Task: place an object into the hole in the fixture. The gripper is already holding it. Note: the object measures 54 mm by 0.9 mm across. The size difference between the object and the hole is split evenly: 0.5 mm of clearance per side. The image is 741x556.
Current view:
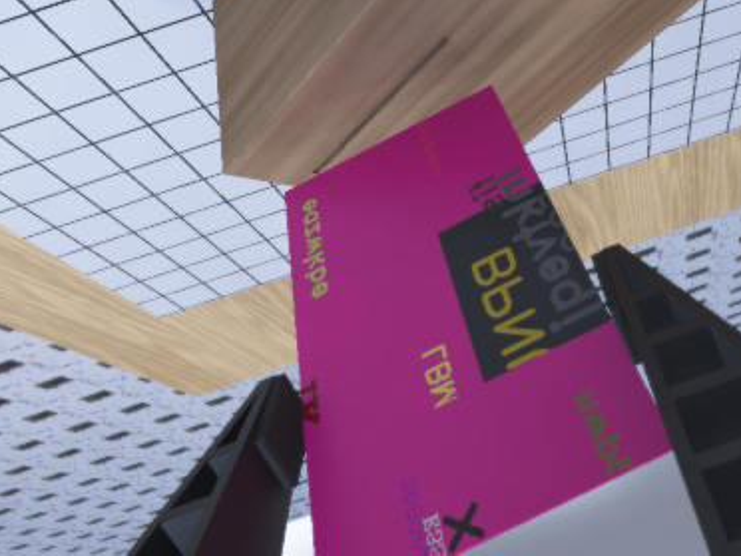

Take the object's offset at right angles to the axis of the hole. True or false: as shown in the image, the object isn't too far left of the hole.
True

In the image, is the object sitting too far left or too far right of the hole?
Right

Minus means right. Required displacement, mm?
1.2 mm

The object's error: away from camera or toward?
Away from the camera.

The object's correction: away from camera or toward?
Toward the camera.

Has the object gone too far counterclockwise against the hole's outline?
No

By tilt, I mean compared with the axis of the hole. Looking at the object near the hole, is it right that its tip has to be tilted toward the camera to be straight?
Yes
